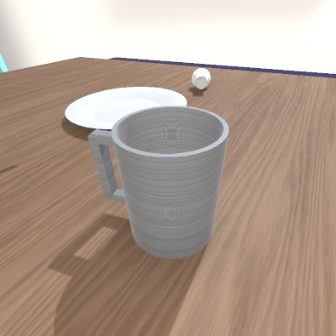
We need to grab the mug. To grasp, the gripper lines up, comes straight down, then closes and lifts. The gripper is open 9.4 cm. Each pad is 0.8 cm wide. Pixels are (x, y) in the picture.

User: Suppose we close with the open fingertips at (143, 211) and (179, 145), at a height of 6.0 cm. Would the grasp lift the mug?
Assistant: Yes.
